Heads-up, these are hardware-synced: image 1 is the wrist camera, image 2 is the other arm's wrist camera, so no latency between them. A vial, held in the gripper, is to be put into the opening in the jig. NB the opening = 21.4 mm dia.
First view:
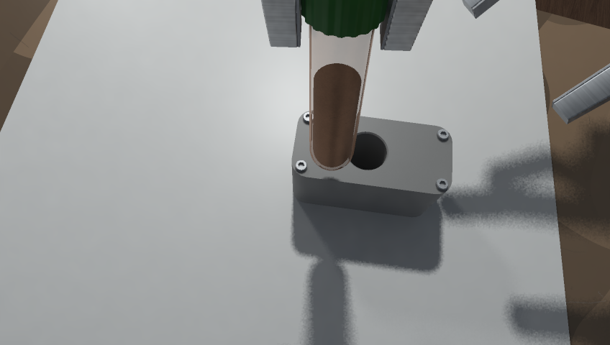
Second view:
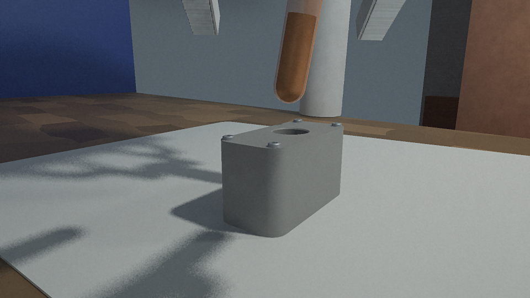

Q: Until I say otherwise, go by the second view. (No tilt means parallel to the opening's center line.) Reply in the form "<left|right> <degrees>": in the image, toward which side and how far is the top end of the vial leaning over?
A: right 9

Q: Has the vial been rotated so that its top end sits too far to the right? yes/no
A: yes

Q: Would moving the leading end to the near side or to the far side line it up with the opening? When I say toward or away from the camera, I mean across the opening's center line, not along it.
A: near side

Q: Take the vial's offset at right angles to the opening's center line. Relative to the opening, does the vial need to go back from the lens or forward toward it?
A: Forward toward the lens, 23 mm.

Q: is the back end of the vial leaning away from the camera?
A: no

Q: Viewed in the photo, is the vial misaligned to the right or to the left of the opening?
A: Left

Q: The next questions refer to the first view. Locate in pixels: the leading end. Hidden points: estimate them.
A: (330, 160)

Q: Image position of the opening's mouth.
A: (367, 150)

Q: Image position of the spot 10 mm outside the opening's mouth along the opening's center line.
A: (370, 142)

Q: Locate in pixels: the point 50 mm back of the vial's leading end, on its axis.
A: (336, 88)

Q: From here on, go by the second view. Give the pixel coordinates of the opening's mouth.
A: (290, 131)

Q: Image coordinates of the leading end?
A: (286, 102)

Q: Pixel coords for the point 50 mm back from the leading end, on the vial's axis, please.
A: (301, 22)

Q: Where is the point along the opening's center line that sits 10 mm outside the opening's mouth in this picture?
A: (290, 114)

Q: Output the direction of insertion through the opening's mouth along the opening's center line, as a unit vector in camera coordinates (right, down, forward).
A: [0.00, 0.97, 0.22]

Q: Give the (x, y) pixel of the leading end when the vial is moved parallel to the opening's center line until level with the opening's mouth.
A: (286, 124)

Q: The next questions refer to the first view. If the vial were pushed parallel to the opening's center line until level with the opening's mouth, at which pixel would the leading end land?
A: (328, 171)
